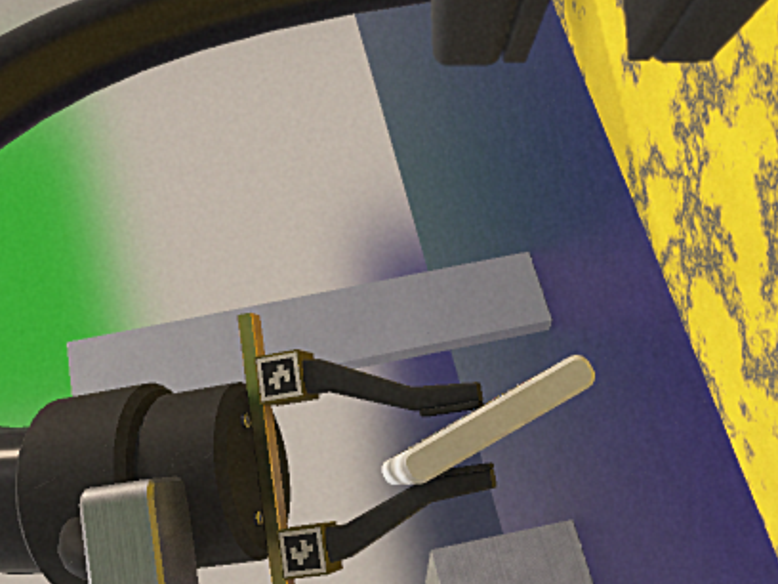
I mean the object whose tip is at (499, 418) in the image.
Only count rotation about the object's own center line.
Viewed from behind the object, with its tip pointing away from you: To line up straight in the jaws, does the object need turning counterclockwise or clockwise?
Counterclockwise

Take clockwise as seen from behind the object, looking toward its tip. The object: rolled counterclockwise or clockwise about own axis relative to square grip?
Clockwise

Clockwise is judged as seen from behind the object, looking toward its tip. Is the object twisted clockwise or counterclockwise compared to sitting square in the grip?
Clockwise

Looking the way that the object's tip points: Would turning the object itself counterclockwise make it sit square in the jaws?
Yes
